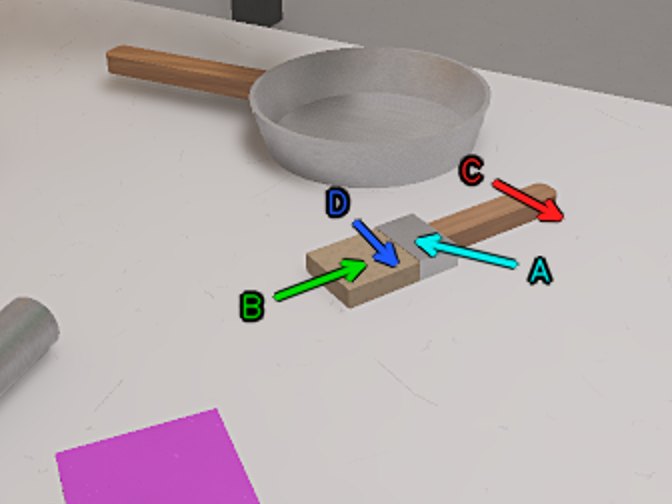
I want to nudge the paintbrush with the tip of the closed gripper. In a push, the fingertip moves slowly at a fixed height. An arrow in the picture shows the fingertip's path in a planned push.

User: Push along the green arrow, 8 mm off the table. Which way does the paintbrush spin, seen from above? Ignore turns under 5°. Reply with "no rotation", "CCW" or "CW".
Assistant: no rotation
